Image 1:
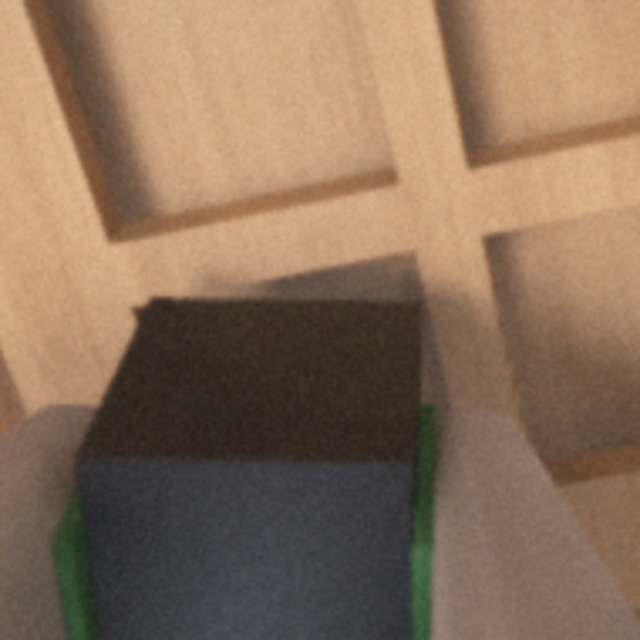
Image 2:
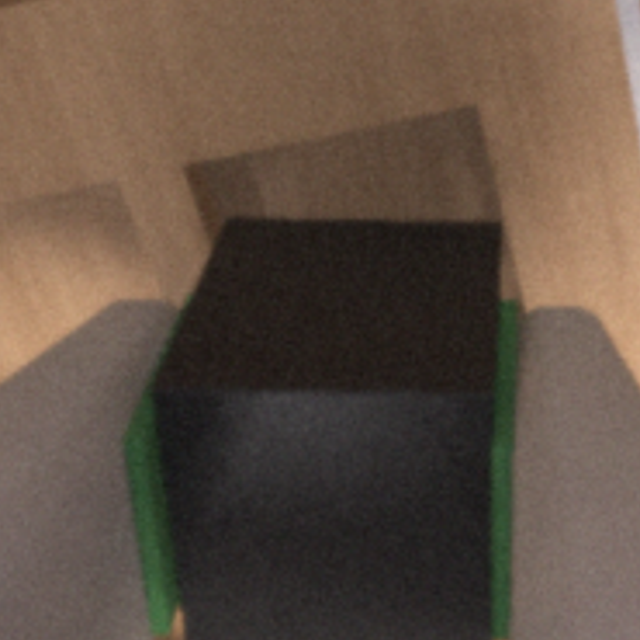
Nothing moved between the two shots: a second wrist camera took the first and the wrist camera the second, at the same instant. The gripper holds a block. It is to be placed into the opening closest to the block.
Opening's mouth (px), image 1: (309, 408)
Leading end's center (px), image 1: (291, 419)
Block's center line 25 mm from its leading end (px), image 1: (258, 577)
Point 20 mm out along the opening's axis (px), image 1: (288, 519)
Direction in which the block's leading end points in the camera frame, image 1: [0.01, -0.53, 0.85]
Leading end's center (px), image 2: (369, 341)
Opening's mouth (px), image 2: (368, 272)
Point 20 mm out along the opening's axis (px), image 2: (343, 384)
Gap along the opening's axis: 7.7 mm
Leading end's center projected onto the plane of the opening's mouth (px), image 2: (378, 300)
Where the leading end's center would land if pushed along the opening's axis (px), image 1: (299, 381)
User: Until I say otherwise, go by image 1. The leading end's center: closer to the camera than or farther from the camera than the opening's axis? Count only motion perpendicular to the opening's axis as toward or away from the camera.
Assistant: Closer
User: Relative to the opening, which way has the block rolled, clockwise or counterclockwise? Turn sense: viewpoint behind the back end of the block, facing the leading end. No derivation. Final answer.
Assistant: Clockwise
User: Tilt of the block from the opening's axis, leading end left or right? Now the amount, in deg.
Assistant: 0°
